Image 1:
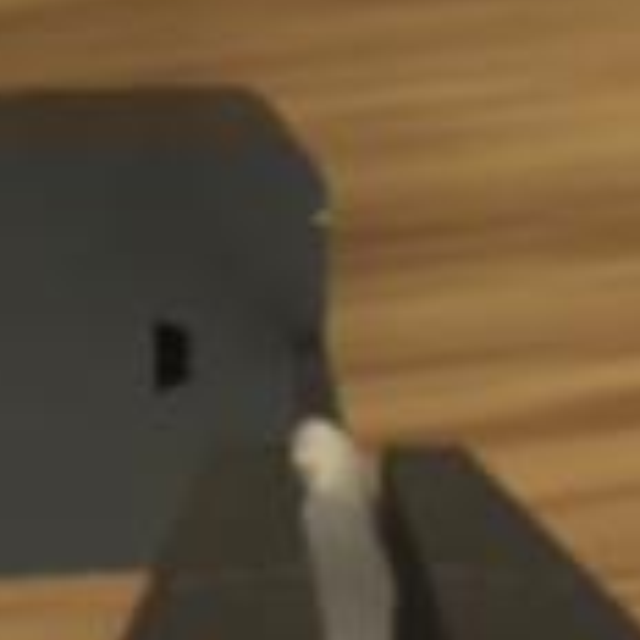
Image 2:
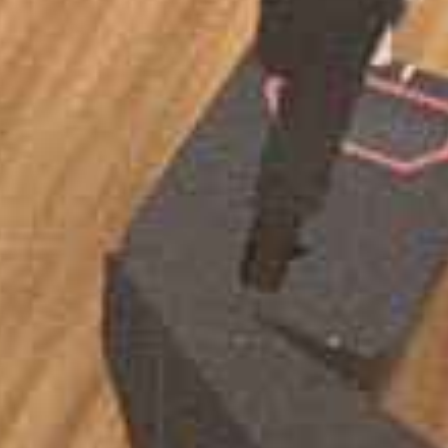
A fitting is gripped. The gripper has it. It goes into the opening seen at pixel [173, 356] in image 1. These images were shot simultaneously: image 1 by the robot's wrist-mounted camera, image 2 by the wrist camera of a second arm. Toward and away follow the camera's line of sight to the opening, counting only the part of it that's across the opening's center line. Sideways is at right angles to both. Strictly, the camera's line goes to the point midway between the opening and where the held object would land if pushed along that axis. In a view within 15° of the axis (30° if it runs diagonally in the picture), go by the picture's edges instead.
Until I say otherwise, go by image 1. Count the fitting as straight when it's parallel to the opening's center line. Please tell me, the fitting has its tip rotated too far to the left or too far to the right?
Too far to the right.

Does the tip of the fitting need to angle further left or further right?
Further left

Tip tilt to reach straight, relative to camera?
4° toward the camera.

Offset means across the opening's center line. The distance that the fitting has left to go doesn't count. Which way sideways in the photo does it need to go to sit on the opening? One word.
left

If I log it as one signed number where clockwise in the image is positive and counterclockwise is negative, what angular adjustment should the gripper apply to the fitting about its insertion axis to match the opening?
17°

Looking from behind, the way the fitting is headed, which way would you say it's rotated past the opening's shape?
Counterclockwise.
